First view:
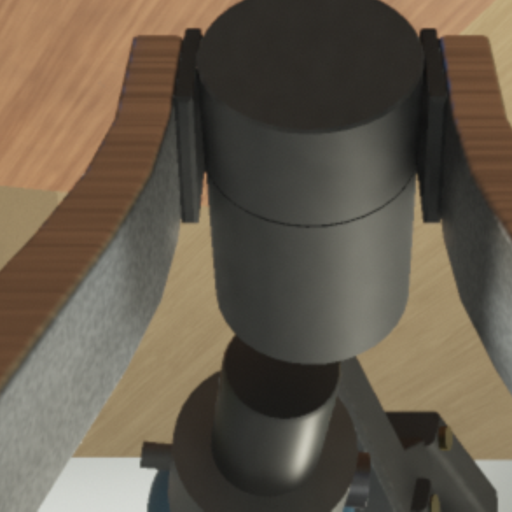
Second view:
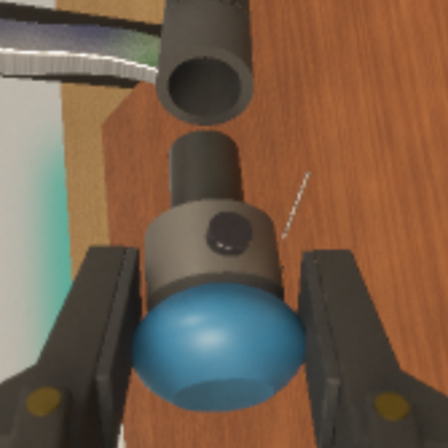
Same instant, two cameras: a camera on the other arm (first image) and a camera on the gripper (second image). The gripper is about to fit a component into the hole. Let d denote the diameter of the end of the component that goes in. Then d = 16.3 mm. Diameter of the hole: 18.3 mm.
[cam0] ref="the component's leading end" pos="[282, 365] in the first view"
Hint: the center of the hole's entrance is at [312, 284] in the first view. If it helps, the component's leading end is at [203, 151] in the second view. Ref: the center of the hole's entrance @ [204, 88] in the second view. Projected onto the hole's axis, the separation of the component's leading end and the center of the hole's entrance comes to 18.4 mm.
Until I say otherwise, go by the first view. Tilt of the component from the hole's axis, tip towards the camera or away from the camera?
towards
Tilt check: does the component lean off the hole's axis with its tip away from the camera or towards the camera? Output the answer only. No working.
towards
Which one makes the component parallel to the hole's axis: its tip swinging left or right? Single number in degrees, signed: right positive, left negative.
-7.2
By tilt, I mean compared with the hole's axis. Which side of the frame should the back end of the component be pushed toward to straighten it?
Right
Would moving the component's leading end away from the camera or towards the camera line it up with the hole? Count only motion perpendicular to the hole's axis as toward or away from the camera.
towards
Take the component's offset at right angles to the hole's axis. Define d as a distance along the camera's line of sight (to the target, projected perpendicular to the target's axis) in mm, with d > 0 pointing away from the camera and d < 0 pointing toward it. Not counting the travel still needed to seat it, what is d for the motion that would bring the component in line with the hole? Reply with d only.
-1.1
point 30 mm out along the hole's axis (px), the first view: [313, 422]
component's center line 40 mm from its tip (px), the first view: [255, 493]
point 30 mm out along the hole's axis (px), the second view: [202, 173]
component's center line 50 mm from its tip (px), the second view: [220, 358]
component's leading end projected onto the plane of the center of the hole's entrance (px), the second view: [204, 101]
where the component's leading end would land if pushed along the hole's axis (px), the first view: [279, 277]
